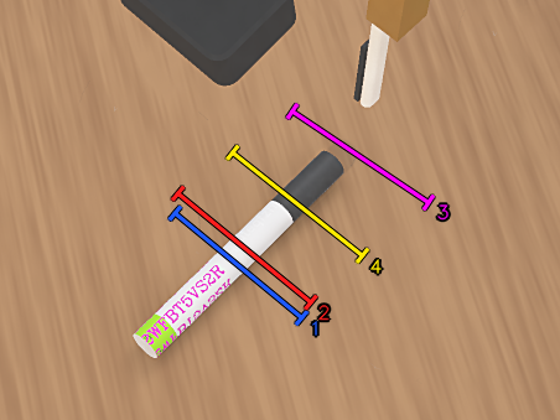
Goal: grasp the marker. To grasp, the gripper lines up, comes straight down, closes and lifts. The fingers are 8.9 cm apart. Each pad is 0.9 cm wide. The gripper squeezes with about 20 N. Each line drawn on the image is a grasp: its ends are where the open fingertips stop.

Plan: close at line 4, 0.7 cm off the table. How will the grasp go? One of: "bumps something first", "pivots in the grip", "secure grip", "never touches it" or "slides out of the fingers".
secure grip
